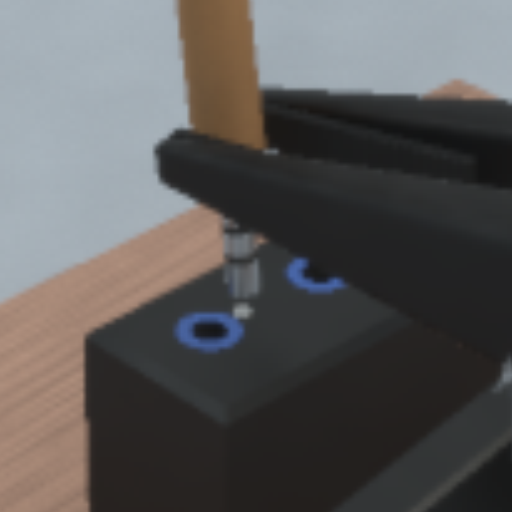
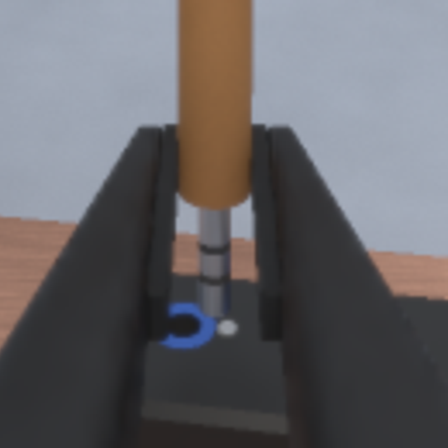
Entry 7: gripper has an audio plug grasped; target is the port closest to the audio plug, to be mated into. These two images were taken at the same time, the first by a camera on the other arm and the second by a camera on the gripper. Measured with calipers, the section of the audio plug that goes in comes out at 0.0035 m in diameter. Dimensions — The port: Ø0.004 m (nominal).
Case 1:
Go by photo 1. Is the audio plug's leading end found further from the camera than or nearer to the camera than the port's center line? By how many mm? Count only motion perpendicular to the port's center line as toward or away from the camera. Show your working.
Photo 1: leading end at [245, 293], port at [209, 331]
Photo 2: leading end at [214, 311], port at [183, 325]
Let g be the gap along the axis, d the offset away from photo 1's camera, and s the offset to the right in photo 1
s ≈ 3.8 mm
In photo 1 it looks 3.9 mm out along the axis: 0.83 g + 0.55 d = 3.9
In photo 2 it looks 3.3 mm across the axis (right is positive): 0.8 d + 0.6 s = 3.3
Solving: g = 3.9 mm, d = 1.3 mm
Answer: 1.3 mm further
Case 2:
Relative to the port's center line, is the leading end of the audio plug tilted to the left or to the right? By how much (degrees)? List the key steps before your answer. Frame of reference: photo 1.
Leading end at [245, 293]
30 mm back along its center line: [216, 31]
If it were straight, that would be at [244, 39]
The difference has a component of 27.9 px to the left
At about 9.92 px/mm, that's 27.9 / 9.92 = 2.8 mm
Its top leans asin(2.8 / 30) = 5° that way, so its leading end points to the right
Answer: 5° right
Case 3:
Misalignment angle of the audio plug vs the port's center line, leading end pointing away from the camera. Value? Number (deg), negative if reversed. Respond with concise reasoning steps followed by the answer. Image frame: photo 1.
If it were straight, the audio plug would be seen about 57° from end-on
It's seen about 61° from end-on
Its top leans 61 - 57 = 4° further from the camera, so its leading end points nearer to the camera
Answer: -4
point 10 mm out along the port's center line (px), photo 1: [208, 249]
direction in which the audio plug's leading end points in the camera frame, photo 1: [0.12, 0.94, 0.30]
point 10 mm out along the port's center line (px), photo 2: [182, 250]
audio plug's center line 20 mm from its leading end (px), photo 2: [214, 137]
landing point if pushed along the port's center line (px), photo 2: [214, 340]
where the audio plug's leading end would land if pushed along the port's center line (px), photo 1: [245, 324]
